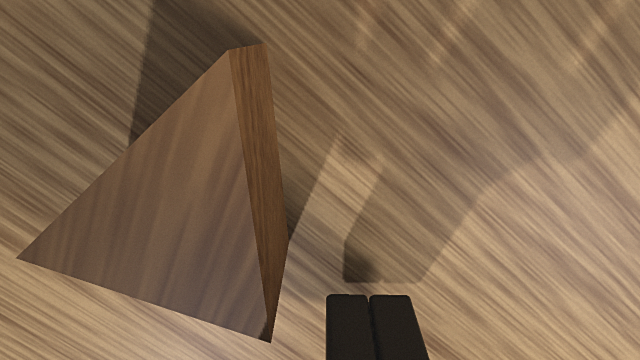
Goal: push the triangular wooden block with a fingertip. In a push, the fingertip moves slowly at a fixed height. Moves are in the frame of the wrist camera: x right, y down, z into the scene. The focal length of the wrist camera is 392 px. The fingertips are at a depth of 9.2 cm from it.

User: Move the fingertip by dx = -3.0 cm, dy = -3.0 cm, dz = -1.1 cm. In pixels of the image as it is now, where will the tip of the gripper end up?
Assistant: (227, 188)

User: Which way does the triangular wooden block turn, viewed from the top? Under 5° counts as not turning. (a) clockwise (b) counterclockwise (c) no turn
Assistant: a
